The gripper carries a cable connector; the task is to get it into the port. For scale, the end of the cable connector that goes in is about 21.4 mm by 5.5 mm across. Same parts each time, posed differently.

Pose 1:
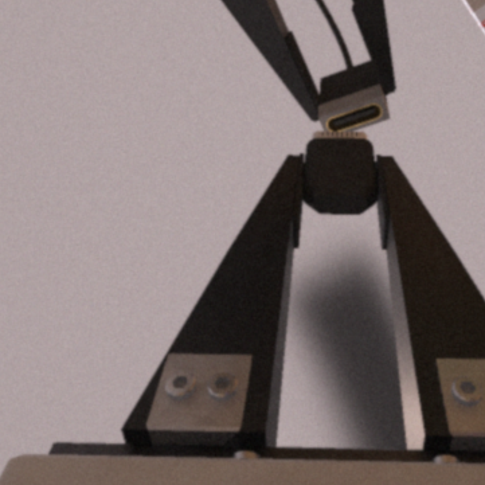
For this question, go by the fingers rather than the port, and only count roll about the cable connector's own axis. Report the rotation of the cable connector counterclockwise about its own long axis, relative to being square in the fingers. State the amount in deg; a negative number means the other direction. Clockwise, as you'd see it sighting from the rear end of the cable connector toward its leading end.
0

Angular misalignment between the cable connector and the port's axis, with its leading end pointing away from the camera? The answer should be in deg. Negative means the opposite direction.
1

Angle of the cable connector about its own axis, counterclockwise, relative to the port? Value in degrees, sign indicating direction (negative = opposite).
-22

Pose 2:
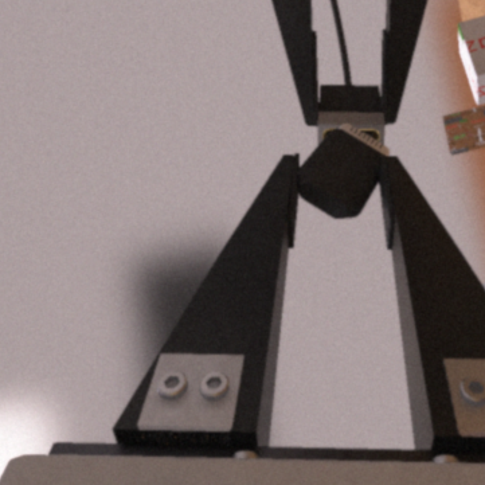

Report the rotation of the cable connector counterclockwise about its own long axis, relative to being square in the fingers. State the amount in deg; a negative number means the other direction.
-24

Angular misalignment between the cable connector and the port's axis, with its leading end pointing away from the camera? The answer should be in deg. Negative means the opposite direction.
3

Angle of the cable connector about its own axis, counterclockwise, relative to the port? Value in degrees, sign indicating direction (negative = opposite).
-24

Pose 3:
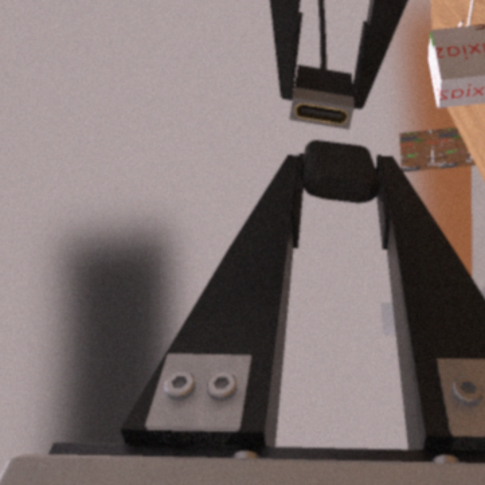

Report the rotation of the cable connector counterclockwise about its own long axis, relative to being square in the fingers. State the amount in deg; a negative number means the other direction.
-7

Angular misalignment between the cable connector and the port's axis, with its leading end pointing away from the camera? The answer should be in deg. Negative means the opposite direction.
12

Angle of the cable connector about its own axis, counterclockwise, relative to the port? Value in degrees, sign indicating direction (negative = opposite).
2

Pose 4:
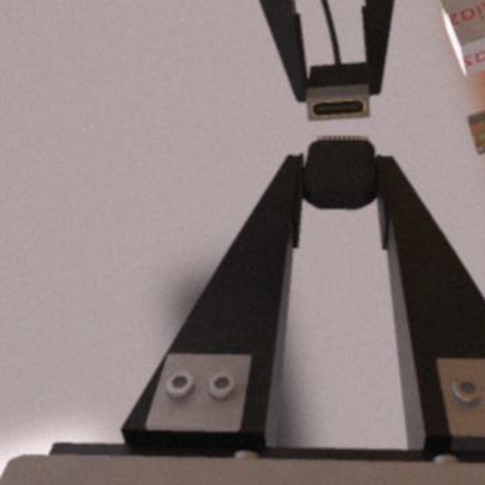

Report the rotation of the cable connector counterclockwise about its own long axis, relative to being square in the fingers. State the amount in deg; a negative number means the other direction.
2

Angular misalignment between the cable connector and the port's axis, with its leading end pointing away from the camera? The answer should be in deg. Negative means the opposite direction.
4

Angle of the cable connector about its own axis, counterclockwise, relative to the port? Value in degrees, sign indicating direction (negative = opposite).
-3

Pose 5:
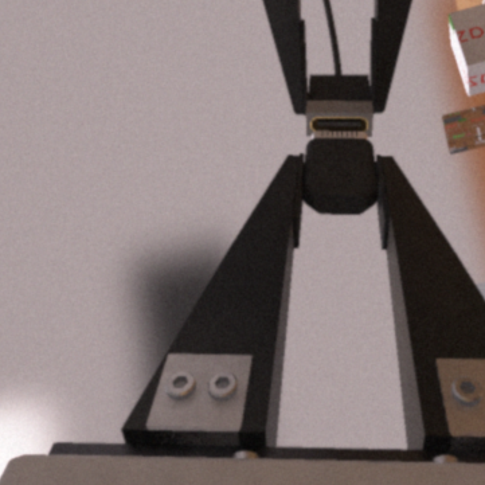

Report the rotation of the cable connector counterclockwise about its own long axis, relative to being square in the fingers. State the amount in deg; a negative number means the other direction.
0

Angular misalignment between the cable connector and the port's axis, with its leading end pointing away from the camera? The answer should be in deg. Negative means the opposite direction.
0

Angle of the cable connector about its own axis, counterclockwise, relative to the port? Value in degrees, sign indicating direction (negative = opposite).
0

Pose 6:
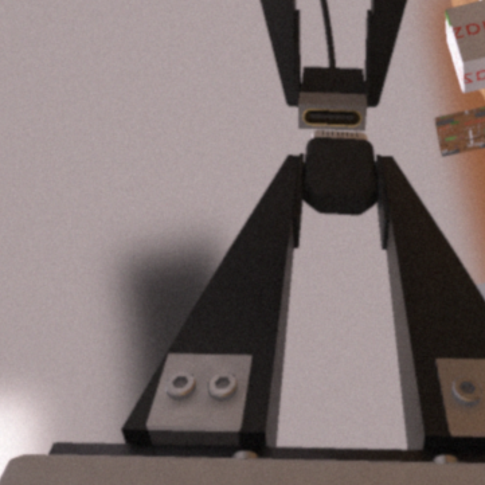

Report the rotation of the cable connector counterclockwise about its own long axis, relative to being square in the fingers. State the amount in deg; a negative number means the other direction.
-3

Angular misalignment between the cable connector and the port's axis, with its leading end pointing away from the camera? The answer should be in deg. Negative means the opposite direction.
0

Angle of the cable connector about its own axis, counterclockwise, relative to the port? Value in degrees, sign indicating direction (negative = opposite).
-1

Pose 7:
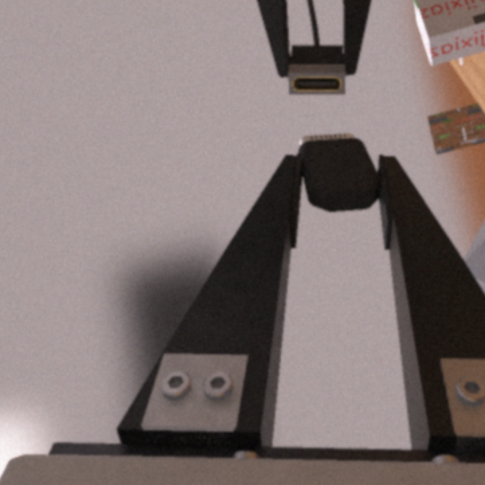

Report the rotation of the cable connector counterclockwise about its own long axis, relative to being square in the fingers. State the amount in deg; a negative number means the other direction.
0

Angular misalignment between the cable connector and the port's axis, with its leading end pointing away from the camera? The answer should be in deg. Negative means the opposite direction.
3

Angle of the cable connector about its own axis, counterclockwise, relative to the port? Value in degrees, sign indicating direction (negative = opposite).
0
